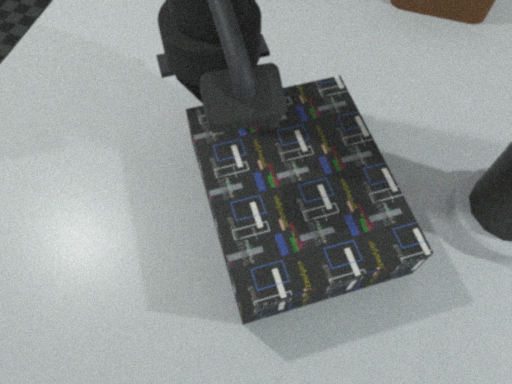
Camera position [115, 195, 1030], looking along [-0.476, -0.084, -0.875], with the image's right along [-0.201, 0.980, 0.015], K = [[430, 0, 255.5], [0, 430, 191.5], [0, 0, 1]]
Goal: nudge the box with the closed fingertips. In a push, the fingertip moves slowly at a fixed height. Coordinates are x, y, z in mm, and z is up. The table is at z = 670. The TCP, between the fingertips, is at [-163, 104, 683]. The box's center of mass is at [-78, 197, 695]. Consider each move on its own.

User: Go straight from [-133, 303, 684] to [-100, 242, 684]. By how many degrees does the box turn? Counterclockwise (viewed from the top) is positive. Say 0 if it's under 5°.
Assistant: 0

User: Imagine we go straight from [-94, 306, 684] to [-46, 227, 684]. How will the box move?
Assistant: It slides, and turns clockwise by about 25° (seen from above).

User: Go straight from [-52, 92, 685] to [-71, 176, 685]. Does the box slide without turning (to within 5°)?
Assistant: Yes

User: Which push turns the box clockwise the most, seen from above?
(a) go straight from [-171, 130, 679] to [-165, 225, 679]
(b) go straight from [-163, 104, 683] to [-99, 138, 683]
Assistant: (a)

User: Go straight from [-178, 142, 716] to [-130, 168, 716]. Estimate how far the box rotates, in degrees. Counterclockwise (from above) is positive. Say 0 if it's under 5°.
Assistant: 0

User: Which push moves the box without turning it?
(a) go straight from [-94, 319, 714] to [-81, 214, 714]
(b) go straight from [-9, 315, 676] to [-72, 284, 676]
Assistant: (a)

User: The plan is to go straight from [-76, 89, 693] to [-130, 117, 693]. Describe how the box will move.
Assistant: It slides, and turns clockwise by about 20° (seen from above).

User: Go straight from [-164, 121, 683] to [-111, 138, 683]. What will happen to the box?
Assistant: It slides, and turns counterclockwise by about 5° (seen from above).

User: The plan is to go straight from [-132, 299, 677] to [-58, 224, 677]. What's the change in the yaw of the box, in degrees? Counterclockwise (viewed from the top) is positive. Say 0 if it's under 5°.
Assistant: -15

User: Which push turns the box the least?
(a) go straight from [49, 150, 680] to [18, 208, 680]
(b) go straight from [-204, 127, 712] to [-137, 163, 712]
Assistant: (b)
